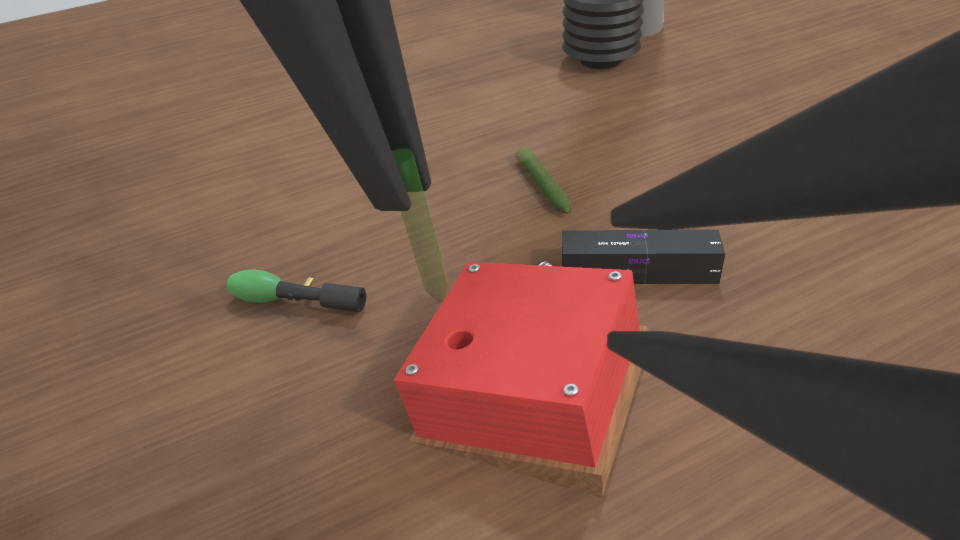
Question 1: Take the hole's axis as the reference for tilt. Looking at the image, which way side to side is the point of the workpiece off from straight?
Left
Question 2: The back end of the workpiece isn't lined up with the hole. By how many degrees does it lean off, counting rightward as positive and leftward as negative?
+2°
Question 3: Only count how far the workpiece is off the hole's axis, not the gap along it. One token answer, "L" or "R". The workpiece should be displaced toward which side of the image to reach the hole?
R
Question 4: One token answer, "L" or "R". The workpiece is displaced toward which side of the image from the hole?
L
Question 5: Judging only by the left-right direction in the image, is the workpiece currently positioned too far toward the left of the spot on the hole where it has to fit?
Yes
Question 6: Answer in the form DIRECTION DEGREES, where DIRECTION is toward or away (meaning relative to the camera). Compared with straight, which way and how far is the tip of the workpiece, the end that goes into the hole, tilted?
away 6
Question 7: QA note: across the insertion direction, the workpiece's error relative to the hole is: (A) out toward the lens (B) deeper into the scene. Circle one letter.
B
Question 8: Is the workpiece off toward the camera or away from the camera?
away from the camera
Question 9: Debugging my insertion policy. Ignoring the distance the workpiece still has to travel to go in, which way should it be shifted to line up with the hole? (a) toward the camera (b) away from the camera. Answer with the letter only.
a
